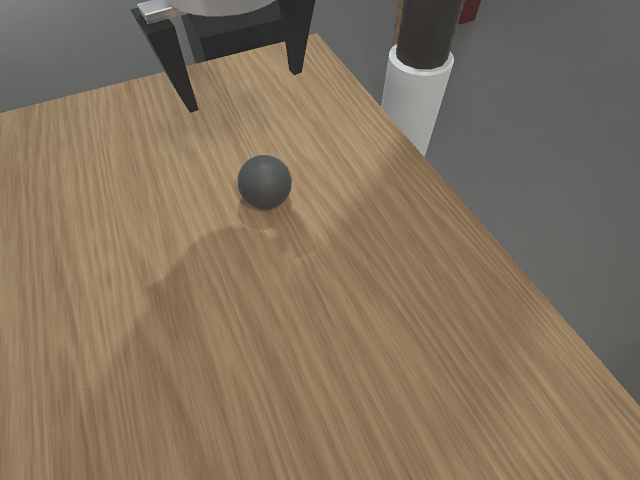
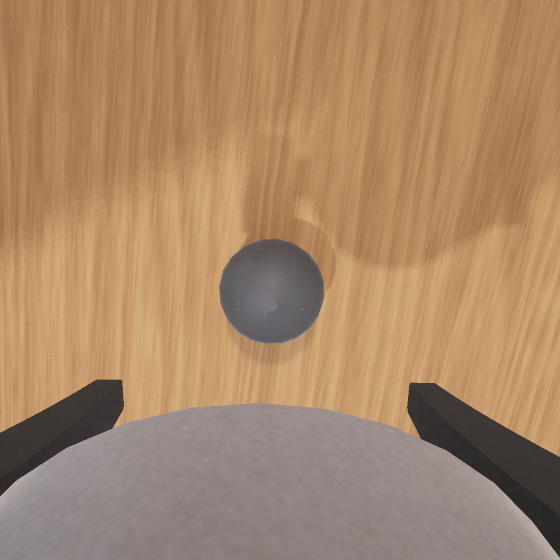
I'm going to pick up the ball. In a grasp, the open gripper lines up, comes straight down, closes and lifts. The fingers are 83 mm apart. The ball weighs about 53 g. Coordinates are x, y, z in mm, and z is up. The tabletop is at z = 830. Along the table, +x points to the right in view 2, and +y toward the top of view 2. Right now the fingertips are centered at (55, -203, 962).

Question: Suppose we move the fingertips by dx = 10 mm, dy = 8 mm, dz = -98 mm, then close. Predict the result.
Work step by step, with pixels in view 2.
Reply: Open fingertips: (207, 286) and (369, 288)
Their height above the table: 34 mm
Way in: clear.
The fingers overlap it by 21 mm from their tips.
Width at the pads: 52 mm
Once gripped, the pads press on it about 10° from head-on.
Weight: about 53 g
Center of mass: (271, 290), 4 mm horizontally from the middle of where it's gripped
The pads can hold that.
Answer: It's held firmly, and lifts cleanly.

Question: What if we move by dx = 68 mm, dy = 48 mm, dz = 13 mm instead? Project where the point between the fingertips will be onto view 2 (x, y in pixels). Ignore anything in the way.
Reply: (550, 234)

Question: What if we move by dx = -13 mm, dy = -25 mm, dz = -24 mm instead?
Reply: (232, 426)

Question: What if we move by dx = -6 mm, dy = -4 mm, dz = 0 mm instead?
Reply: (246, 405)
